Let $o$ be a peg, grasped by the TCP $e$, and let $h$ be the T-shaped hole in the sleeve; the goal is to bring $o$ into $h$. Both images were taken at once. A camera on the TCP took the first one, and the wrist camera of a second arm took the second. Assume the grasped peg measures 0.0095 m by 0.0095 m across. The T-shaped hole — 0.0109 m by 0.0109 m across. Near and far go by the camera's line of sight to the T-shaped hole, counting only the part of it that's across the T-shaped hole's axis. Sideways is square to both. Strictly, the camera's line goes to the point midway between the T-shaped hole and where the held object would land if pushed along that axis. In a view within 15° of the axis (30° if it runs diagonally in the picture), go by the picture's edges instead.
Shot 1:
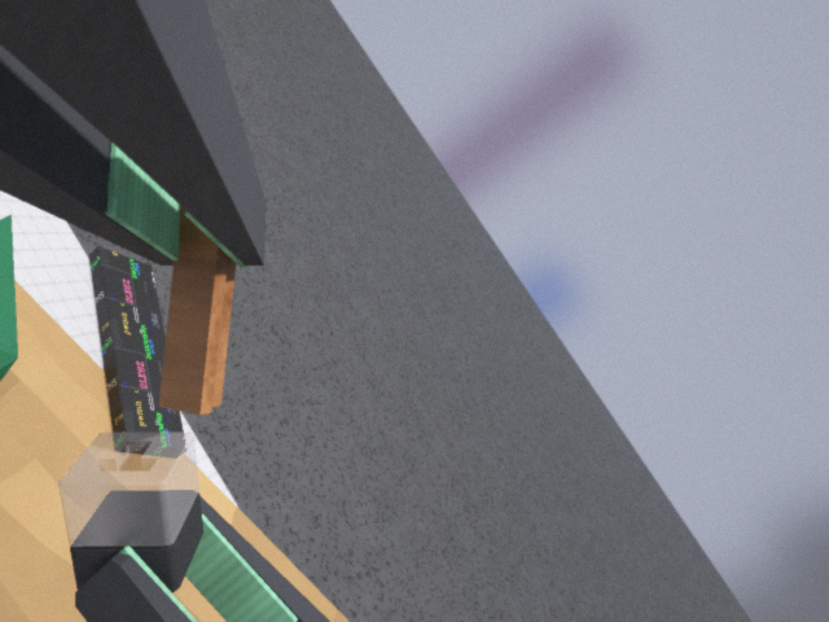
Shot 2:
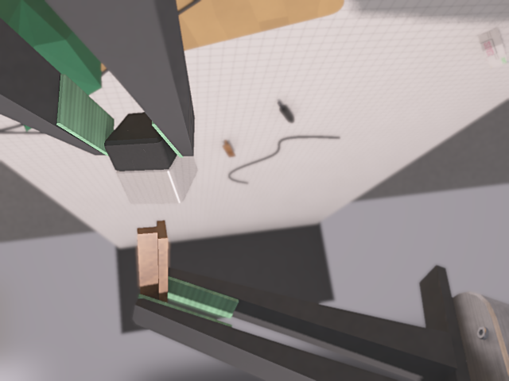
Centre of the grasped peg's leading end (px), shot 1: (197, 408)
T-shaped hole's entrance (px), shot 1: (130, 455)
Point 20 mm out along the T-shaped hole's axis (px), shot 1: (116, 355)
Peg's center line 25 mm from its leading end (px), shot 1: (211, 275)
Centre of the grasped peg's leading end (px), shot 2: (151, 229)
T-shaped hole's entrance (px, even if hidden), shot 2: (165, 186)
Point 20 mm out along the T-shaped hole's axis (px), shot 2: (181, 229)
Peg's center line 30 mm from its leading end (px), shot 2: (153, 292)
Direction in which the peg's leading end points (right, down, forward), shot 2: [0.12, -0.82, -0.55]
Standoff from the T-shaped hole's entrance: 8.2 mm
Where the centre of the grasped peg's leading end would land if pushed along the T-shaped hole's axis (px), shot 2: (143, 210)
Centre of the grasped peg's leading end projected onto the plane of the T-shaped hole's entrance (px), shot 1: (200, 447)

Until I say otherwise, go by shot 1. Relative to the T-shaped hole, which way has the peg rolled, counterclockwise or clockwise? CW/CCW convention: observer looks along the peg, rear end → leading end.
Clockwise

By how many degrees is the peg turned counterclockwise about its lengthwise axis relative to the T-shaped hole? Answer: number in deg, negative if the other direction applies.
-25.5

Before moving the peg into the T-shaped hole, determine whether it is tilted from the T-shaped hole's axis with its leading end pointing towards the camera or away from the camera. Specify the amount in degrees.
Towards, 12.5°

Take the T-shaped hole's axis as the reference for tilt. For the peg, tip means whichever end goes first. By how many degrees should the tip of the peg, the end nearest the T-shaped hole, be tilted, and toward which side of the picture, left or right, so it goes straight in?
11.7° to the right

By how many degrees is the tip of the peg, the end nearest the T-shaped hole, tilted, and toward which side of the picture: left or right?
11.7° to the left
